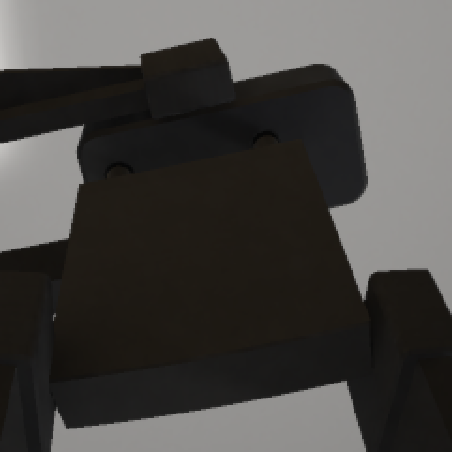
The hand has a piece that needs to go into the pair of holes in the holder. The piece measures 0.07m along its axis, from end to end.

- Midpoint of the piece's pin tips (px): [192, 161]
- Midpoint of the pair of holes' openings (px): [192, 160]
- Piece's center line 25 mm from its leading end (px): [197, 220]
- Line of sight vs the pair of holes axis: 21°
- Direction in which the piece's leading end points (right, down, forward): [-0.01, -0.34, 0.94]
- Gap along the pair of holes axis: 0.6 mm
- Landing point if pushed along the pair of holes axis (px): [192, 160]
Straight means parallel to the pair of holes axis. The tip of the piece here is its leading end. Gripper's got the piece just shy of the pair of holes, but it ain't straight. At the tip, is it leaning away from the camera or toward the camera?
Toward
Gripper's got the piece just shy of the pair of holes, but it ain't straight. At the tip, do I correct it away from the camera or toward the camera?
Away
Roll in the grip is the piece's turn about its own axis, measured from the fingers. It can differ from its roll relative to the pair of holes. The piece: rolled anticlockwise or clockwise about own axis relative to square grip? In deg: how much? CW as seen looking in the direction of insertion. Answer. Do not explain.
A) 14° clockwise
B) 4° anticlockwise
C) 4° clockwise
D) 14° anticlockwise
D
